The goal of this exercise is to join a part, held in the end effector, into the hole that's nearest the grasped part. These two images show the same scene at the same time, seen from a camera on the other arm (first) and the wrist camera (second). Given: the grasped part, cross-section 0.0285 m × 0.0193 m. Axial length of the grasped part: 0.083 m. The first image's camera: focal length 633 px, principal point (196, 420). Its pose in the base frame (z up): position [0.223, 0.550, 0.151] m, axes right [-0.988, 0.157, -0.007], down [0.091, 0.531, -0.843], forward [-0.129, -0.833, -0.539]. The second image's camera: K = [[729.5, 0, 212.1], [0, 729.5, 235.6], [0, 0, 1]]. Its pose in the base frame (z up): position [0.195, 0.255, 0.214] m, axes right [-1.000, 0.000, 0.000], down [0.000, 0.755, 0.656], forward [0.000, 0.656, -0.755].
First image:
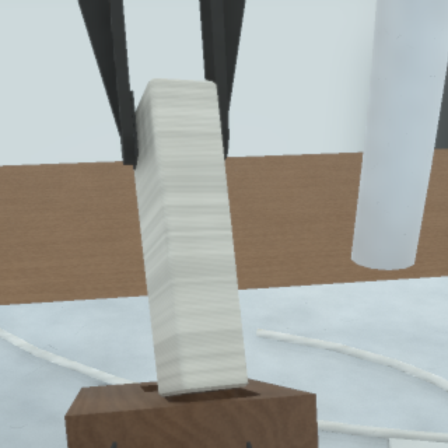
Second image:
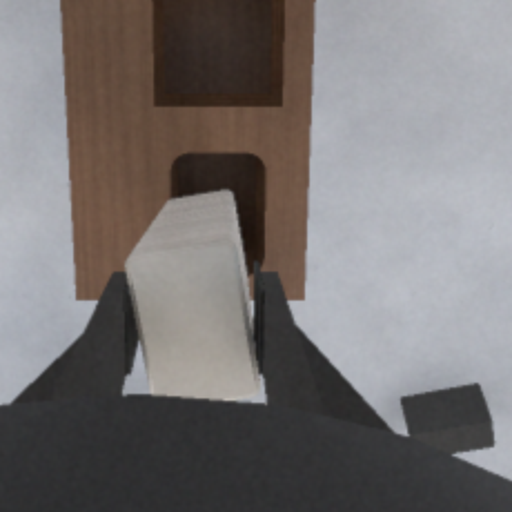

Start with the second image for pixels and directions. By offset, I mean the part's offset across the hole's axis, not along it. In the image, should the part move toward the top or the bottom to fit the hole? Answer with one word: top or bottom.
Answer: top

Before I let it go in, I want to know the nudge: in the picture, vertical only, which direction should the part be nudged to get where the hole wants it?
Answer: Up

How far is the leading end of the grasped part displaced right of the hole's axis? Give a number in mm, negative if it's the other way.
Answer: -3.1

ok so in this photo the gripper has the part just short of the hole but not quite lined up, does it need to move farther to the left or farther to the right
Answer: farther to the right

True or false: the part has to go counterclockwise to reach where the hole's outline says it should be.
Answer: False.

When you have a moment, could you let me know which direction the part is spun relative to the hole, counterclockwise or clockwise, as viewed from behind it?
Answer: Counterclockwise

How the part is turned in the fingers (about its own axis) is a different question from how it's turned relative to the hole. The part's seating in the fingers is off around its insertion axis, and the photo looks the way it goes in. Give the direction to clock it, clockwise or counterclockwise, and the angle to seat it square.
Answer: clockwise, 10°

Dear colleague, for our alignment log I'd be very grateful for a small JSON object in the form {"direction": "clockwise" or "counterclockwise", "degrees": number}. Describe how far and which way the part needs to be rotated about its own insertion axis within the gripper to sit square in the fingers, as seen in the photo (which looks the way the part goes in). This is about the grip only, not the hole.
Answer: {"direction": "clockwise", "degrees": 10}

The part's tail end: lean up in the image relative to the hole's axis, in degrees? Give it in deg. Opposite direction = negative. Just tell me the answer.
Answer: +6

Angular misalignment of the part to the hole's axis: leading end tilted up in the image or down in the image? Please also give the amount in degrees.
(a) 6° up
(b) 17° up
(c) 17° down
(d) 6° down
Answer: d

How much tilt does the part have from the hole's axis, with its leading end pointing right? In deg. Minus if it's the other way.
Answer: +1

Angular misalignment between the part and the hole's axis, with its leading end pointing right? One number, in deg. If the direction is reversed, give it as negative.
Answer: +1

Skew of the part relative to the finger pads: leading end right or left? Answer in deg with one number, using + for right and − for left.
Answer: +1
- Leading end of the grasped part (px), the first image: (201, 392)
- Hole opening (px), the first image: (208, 394)
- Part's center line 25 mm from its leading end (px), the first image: (192, 306)
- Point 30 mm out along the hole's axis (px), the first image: (201, 294)
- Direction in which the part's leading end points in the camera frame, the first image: [0.11, 0.99, 0.02]
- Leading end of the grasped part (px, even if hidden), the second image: (207, 243)
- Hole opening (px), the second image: (218, 215)
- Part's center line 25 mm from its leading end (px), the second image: (204, 261)
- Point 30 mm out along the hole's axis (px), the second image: (219, 245)
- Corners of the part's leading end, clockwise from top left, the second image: (168, 202), (229, 192), (245, 283), (185, 293)
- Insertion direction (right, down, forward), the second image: [0.00, -0.27, 0.96]
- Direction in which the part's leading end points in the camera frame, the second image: [0.02, -0.16, 0.99]
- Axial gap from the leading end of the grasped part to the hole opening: 1.6 mm
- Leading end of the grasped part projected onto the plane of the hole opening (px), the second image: (207, 242)
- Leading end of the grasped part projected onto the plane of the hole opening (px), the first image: (202, 397)

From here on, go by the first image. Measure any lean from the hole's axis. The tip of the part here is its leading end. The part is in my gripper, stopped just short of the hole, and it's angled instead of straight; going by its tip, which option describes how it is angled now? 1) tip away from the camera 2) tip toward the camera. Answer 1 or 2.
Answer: 2

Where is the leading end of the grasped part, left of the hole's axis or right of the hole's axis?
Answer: Left

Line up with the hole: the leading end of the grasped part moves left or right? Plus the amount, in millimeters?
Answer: 1.9 mm right
